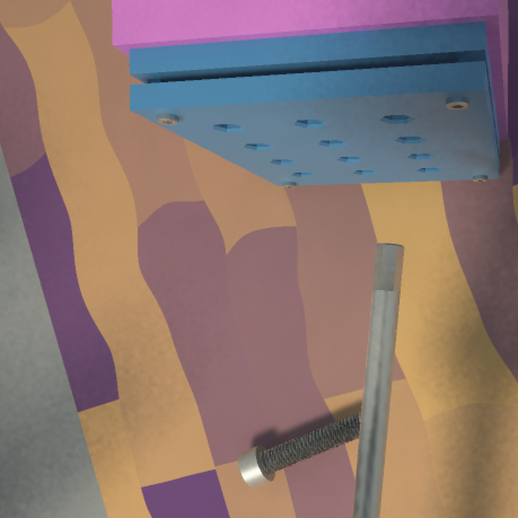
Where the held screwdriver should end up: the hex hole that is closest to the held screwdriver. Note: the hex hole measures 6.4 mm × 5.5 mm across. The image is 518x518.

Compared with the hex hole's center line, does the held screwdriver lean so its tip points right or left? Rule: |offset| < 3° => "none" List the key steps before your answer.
Tip at (390, 244)
50 mm back along its center line: (369, 474)
If it were straight, that would be at (389, 476)
The difference has a component of 20.0 px left
At about 4.62 px/mm, that's 20.0 / 4.62 = 4.3 mm
Its tail end leans asin(4.3 / 50) = 5° that way, so its tip points right
Answer: right
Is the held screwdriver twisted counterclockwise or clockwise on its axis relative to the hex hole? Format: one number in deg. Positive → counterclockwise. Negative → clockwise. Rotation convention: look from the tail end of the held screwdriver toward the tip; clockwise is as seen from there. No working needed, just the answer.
-10
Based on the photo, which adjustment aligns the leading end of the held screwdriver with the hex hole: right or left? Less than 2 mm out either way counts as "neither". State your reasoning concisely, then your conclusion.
Tip at (390, 244), hex hole at (397, 119)
Gap along the axis ≈ 26.5 mm
Pushed straight in, it lands at (391, 119)
Its miss has a component of 5.8 px left
Scale that way ≈ 4.69 px/mm
Offset = 5.8 / 4.69 = 1.2 mm
Answer: neither
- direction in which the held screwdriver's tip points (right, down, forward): [0.09, -1.00, -0.04]
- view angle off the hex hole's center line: 75°
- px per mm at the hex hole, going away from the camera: 1.3
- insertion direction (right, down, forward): [0.00, -1.00, -0.02]
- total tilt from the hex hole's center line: 5°
